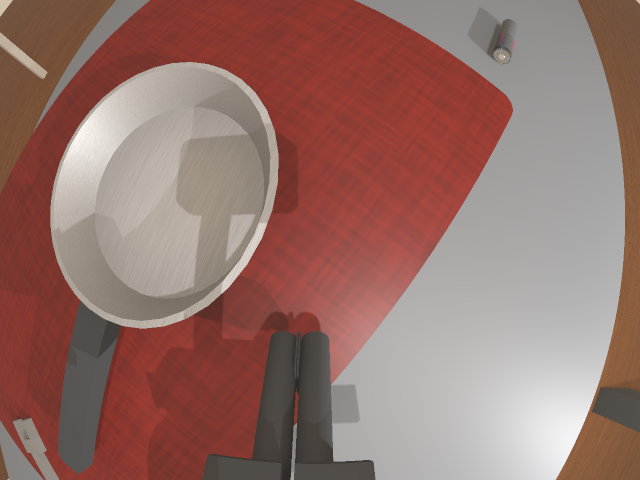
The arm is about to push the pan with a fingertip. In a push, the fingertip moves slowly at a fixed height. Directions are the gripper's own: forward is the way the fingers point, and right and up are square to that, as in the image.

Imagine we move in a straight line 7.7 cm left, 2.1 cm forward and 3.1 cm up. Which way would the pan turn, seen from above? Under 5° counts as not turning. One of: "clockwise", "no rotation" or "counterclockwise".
clockwise
